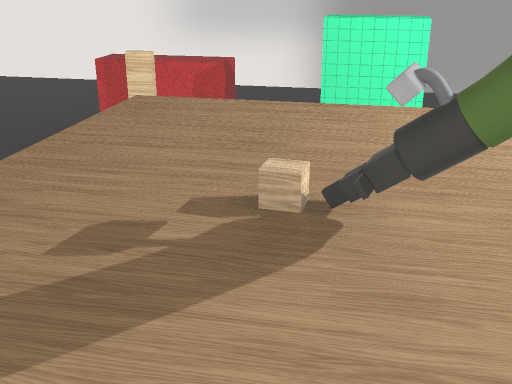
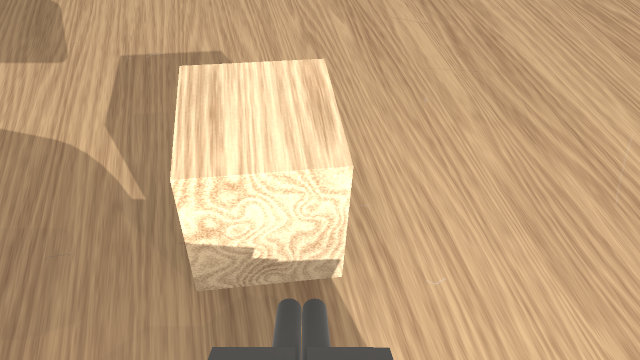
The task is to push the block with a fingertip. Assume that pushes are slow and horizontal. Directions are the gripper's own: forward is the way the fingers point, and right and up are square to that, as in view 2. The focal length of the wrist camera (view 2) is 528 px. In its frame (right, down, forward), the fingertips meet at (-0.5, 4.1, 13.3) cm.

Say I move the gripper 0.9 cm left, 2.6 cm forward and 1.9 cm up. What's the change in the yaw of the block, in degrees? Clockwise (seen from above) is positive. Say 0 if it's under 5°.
0

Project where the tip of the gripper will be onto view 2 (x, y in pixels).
(273, 242)

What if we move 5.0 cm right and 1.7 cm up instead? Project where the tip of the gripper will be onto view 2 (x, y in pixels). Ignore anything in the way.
(501, 279)

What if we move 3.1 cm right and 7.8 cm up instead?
(439, 22)

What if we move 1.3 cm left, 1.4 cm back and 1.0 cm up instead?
(240, 326)

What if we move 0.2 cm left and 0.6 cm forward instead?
(294, 330)
